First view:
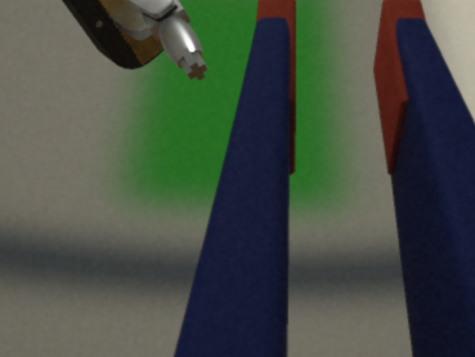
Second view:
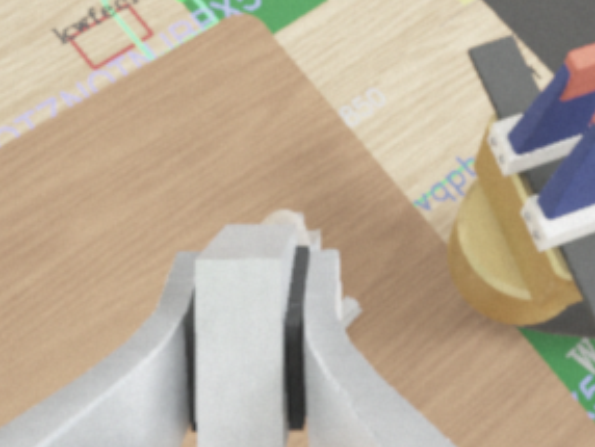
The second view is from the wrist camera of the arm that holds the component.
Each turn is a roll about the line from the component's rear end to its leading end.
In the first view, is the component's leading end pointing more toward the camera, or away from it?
Toward
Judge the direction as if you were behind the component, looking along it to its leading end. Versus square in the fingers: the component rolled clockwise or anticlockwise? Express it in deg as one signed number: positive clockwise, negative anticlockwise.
0
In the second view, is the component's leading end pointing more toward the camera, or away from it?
Away
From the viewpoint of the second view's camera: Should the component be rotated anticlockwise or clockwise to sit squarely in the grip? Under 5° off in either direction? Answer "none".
none
